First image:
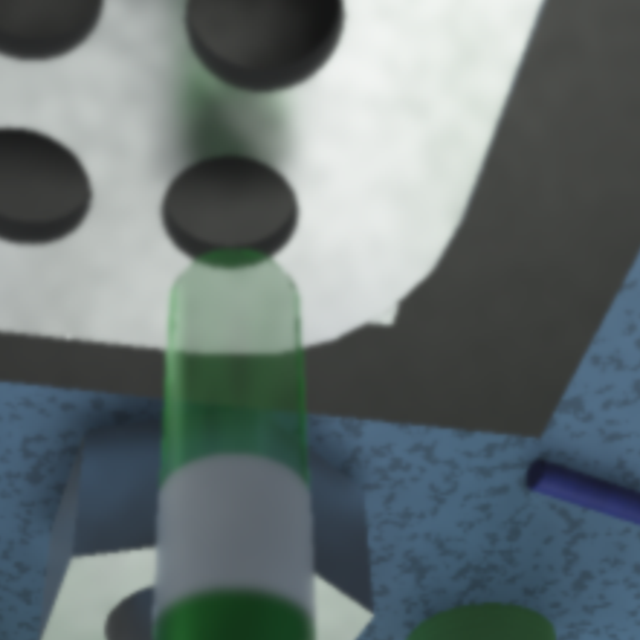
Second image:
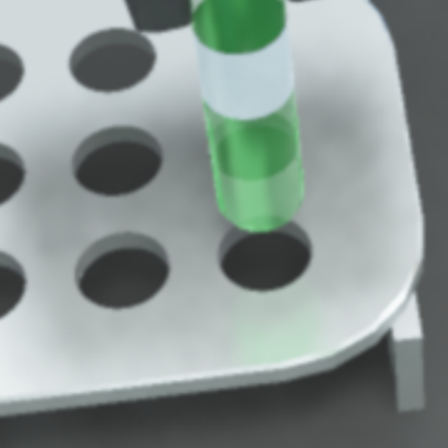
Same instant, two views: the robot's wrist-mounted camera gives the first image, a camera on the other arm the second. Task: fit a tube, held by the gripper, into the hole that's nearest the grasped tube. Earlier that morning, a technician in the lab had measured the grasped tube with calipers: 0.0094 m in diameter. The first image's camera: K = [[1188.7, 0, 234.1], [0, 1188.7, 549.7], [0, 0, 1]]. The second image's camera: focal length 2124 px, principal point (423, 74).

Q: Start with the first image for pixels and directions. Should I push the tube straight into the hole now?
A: Yes. It's lined up and straight, so slide it straight in.

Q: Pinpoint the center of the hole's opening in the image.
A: (230, 214)

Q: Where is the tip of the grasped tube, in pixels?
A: (234, 295)

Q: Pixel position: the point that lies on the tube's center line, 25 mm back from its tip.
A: (234, 580)

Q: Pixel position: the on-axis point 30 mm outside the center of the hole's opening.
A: (227, 523)

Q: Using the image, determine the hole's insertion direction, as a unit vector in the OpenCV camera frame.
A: [0.00, -0.81, 0.59]

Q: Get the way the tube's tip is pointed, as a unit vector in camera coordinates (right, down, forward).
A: [0.00, -0.81, 0.59]

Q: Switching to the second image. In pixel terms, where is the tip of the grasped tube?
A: (261, 199)

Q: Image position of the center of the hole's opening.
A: (265, 253)

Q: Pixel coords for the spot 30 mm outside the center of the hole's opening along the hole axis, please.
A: (242, 74)

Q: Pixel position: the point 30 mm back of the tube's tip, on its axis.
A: (238, 10)

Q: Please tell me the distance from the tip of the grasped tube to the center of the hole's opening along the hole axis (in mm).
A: 9.3 mm

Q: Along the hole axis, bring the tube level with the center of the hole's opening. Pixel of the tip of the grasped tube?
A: (267, 251)

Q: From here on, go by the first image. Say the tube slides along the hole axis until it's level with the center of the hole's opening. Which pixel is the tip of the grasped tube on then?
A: (234, 213)

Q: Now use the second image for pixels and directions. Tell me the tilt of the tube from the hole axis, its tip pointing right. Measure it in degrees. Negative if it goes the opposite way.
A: 0
